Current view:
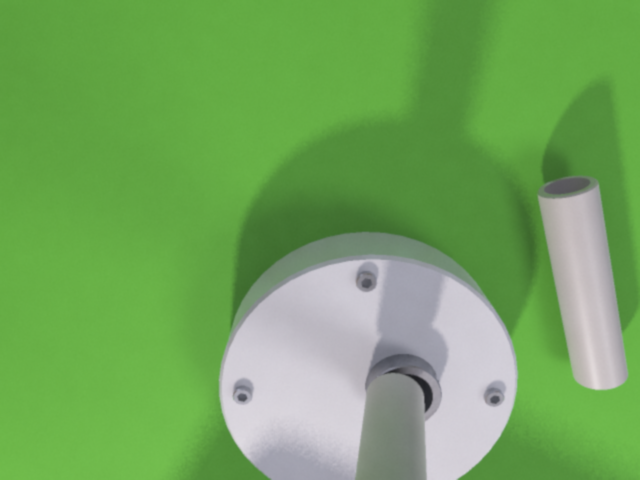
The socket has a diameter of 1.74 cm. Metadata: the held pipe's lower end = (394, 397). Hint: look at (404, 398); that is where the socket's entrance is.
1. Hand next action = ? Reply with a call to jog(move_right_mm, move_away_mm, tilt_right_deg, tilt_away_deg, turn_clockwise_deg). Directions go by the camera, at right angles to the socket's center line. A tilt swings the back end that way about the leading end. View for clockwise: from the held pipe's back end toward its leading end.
jog(2.8, 4.8, 9, 3, 0)
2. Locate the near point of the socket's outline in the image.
(399, 374)
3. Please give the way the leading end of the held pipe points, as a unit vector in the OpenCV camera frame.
[0.16, -0.33, 0.93]
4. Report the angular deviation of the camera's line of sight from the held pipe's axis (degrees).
36
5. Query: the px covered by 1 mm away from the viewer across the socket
2.7
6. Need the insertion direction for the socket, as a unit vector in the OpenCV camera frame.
[-0.01, -0.34, 0.94]
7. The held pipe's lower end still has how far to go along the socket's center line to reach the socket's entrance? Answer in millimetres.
5.1 mm
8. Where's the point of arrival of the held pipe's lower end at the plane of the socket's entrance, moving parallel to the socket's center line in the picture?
(392, 387)
